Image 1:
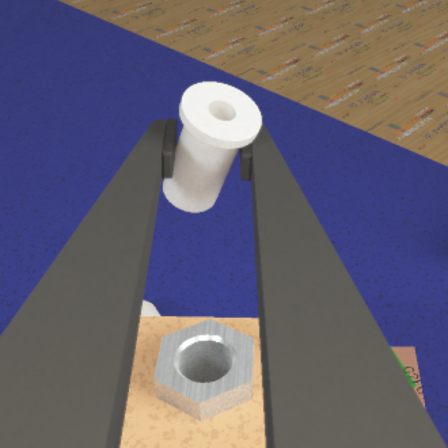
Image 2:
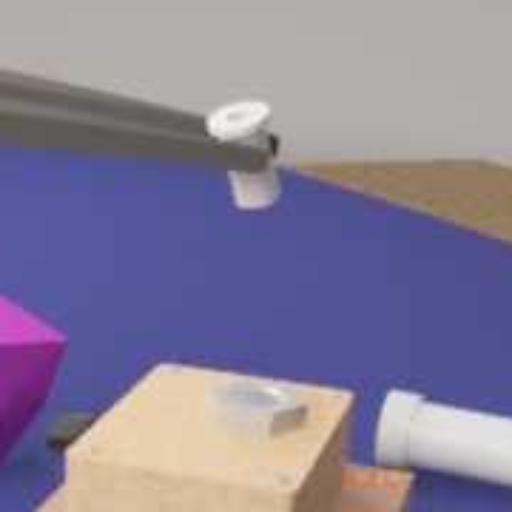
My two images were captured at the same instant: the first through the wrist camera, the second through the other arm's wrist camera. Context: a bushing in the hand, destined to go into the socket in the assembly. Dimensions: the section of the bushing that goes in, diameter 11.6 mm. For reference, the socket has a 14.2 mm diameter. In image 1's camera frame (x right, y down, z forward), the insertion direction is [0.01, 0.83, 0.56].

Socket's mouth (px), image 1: [205, 358]
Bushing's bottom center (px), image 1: [189, 190]
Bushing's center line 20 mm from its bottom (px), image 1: [216, 124]
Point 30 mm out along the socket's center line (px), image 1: [198, 269]
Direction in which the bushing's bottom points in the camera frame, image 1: [-0.32, 0.65, 0.69]
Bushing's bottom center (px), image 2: [258, 196]
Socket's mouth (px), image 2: [257, 395]
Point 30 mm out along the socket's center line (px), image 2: [264, 289]
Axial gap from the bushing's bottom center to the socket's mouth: 55 mm
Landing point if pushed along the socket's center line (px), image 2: [246, 394]
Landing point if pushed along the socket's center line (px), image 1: [204, 368]

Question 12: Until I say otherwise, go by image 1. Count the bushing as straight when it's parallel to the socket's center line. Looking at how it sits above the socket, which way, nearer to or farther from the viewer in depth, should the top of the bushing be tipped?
Away from the viewer

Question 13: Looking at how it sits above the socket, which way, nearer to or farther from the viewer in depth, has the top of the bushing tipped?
Toward the viewer

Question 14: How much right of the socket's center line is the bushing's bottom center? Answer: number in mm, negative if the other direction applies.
0

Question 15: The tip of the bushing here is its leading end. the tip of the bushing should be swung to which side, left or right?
right

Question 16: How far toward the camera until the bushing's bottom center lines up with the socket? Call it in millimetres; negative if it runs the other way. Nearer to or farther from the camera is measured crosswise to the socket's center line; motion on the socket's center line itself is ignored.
-3

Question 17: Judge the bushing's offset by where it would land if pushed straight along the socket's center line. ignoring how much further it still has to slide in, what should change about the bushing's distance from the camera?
make it farther
